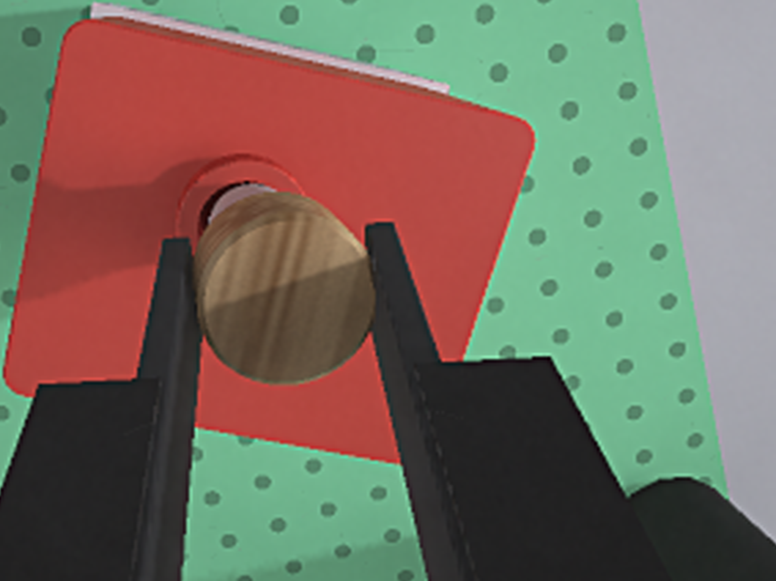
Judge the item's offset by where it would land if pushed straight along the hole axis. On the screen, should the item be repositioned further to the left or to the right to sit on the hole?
It should be repositioned further to the left.
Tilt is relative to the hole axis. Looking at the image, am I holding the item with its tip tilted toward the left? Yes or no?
Yes
